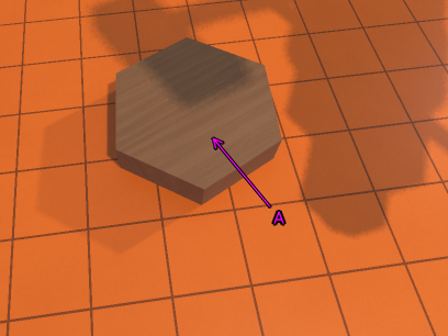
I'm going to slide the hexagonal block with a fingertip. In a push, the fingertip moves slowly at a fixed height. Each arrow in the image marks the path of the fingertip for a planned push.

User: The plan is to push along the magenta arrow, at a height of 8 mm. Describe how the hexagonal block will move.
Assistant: It slides along with almost no turn.
